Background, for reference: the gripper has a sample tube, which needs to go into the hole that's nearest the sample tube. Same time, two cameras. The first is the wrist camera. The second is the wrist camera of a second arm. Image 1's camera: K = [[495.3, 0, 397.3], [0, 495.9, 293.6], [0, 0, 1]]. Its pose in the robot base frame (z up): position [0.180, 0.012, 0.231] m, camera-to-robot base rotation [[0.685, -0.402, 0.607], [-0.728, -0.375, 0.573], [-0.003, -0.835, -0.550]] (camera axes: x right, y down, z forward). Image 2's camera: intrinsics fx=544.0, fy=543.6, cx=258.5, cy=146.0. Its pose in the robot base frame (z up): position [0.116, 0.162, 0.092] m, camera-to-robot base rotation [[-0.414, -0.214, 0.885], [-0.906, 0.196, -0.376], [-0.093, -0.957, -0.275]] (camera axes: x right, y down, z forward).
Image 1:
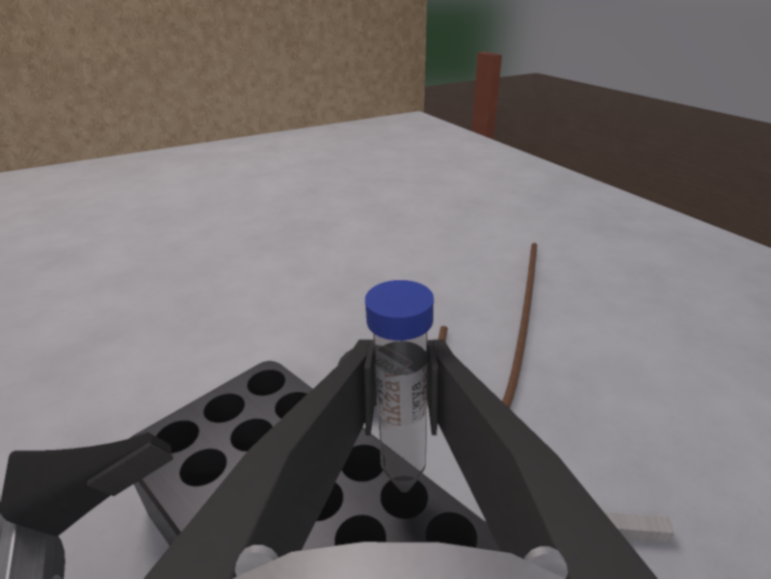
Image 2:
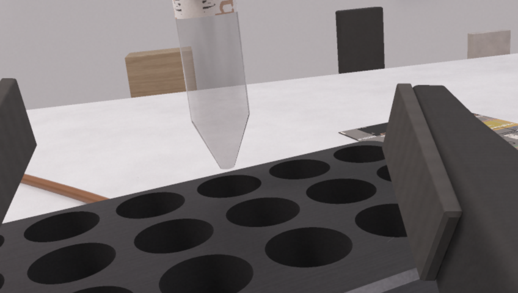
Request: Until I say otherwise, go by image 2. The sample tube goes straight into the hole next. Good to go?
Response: Yes. It's lined up and straight, so slide it straight in.
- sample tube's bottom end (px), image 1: (404, 487)
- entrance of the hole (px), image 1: (404, 496)
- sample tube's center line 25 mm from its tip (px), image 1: (403, 450)
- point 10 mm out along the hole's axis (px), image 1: (404, 482)
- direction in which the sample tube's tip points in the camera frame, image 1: [0.02, 0.84, 0.54]
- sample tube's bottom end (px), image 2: (227, 167)
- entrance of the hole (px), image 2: (229, 185)
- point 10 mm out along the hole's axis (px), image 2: (226, 157)
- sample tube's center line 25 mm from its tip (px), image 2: (217, 94)
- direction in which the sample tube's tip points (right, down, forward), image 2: [0.11, 0.95, 0.29]
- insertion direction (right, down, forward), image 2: [0.09, 0.96, 0.27]
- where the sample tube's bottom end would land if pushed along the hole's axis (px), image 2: (229, 185)
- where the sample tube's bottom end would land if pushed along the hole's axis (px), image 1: (404, 496)
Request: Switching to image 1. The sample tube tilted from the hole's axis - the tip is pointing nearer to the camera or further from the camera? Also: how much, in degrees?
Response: 1 deg nearer
